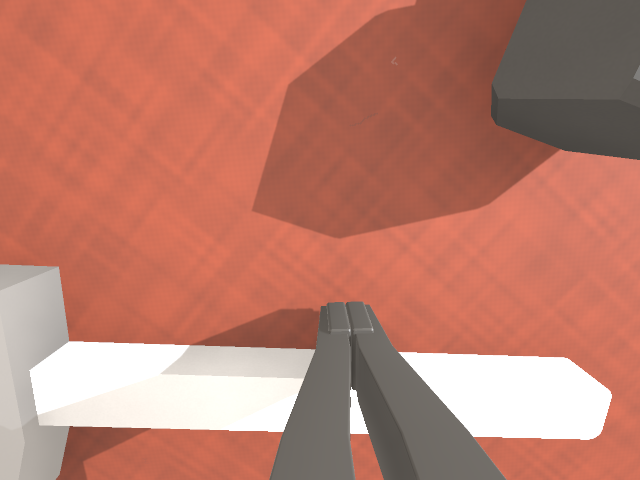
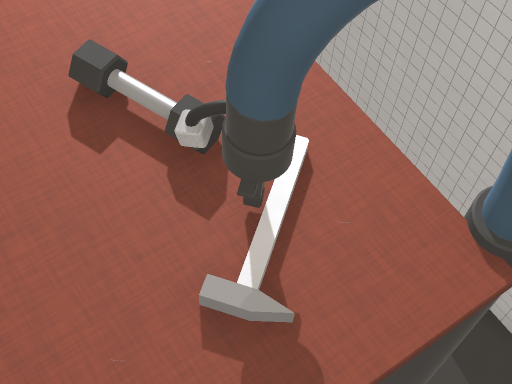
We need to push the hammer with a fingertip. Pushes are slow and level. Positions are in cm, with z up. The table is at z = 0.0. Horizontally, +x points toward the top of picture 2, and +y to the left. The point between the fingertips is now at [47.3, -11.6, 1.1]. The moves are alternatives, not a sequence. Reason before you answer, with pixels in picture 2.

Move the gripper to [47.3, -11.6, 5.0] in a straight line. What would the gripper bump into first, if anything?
Path of the gripper's tip: [253, 199] to [254, 181]
Height above the table: 1.1 cm to 5.0 cm
Nothing is in the way.
Answer: Nothing

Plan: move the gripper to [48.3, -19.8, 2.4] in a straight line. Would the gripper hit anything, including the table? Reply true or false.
Path of the gripper's tip: [253, 199] to [325, 188]
Height above the table: 1.1 cm to 2.4 cm
After 0.6 cm, a finger hits the hammer at [266, 202].
Answer: true

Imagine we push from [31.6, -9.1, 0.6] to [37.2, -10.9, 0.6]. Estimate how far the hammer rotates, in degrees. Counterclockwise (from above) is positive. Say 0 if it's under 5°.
Center of mass: [243, 288]
Path: [229, 331] to [246, 283]
The line of the push goes through the center of mass.
That leaves almost no lever to turn it.
Answer: 0

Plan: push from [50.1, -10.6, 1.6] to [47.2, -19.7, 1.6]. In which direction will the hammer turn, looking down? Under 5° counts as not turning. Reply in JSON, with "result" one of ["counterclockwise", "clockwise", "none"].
Center of mass: [243, 288]
Path: [245, 177] to [325, 200]
Looking along the push, its line passes 13.3 cm left of the center of mass.
Pushing on the left turns it clockwise.
Answer: {"result": "clockwise"}

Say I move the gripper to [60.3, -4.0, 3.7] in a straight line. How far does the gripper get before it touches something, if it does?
Path of the gripper's tip: [253, 199] to [192, 96]
Height above the table: 1.1 cm to 3.7 cm
After 8.3 cm, a finger hits the dumbbell at [213, 119].
Answer: About 8.3 cm

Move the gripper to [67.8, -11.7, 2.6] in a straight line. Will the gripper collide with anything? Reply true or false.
Path of the gripper's tip: [253, 199] to [255, 57]
Height above the table: 1.1 cm to 2.6 cm
Nothing is in the way.
Answer: false
